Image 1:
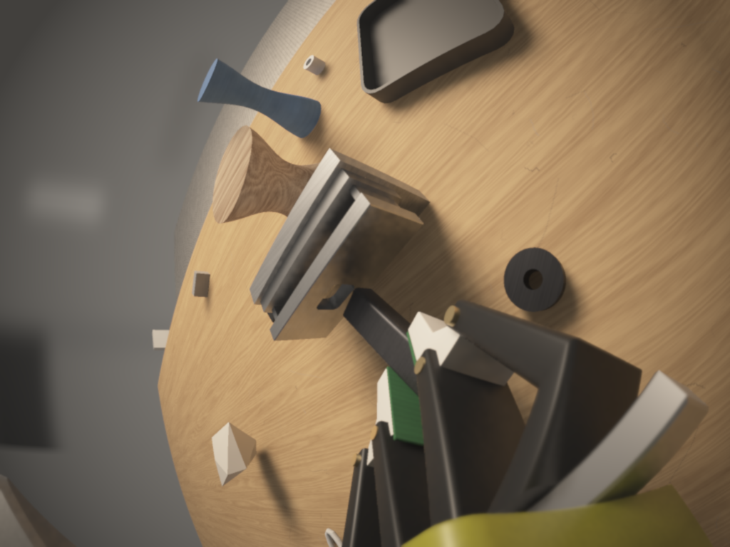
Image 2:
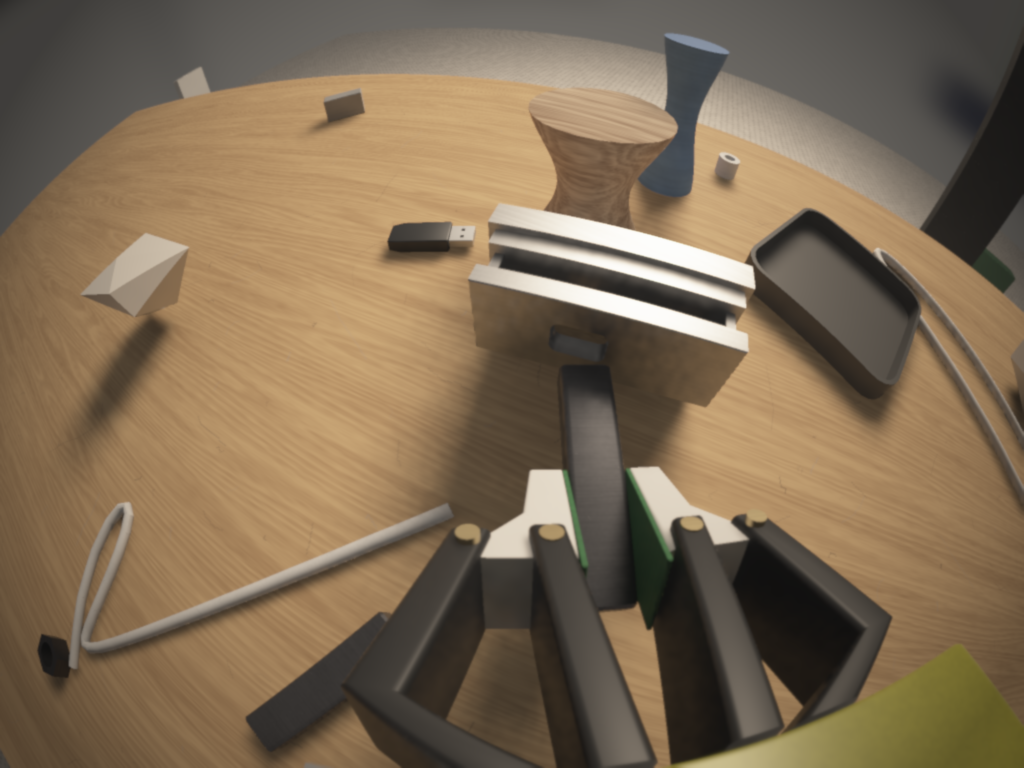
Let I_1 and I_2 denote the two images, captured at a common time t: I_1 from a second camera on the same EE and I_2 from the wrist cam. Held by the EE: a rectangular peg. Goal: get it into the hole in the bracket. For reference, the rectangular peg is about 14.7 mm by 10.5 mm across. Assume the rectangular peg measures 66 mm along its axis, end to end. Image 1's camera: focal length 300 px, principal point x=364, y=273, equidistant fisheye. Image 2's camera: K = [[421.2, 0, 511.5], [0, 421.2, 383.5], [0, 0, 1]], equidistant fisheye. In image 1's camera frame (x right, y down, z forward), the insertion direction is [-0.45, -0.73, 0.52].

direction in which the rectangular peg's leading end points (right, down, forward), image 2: [0.00, -0.83, 0.56]

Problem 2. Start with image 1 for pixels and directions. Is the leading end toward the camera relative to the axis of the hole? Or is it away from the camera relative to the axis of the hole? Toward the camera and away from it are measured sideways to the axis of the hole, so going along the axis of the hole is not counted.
away
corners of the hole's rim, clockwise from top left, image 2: x=550, y=322, x=610, y=337, x=602, y=363, x=547, y=349
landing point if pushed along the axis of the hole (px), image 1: x=351, y=292
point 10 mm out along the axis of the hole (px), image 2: x=569, y=371
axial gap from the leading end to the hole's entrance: 5.0 mm

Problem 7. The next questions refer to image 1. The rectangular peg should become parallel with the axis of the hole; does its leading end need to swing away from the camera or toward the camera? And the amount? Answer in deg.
14 degrees toward
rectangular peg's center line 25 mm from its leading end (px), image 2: x=591, y=452
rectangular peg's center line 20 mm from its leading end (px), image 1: x=385, y=330
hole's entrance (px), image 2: x=577, y=343
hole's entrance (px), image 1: x=335, y=297
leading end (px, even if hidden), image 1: x=356, y=301
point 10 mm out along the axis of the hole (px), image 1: x=345, y=316
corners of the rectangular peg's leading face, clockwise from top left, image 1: x=354, y=287, x=370, y=289, x=358, y=314, x=342, y=314

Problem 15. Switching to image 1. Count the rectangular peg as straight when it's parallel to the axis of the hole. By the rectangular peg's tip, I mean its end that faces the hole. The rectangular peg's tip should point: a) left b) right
b

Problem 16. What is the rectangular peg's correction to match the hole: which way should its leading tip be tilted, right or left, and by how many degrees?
Right, 12 degrees
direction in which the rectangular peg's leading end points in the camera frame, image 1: [-0.56, -0.48, 0.67]

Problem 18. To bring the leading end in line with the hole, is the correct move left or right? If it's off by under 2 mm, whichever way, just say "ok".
left
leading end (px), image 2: x=582, y=373
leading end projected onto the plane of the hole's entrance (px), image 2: x=586, y=360

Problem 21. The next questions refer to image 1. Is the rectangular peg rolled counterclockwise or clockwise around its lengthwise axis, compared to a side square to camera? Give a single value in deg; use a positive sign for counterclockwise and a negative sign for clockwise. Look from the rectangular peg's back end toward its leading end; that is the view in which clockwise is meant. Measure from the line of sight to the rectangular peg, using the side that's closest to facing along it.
30

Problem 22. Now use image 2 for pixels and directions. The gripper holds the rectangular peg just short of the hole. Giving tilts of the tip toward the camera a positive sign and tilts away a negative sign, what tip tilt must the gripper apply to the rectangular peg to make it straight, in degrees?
+3°
